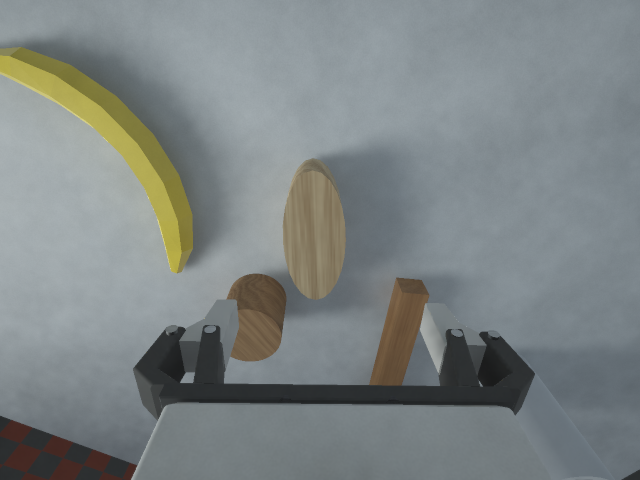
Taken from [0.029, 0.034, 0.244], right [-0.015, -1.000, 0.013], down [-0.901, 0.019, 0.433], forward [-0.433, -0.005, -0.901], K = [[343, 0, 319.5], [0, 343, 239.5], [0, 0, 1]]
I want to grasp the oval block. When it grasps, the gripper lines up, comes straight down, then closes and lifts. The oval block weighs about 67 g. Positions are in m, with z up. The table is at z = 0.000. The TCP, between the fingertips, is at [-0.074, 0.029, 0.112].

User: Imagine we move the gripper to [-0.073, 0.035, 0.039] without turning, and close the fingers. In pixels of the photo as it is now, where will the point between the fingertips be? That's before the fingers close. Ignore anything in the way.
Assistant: [317, 245]

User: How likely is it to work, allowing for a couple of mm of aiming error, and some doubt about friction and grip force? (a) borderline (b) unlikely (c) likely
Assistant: b

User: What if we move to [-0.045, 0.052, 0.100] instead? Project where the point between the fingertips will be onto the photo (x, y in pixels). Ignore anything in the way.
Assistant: [280, 249]

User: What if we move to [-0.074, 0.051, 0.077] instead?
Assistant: [289, 277]

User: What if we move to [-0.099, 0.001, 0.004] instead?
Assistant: [360, 253]

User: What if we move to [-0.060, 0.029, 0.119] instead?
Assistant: [331, 298]
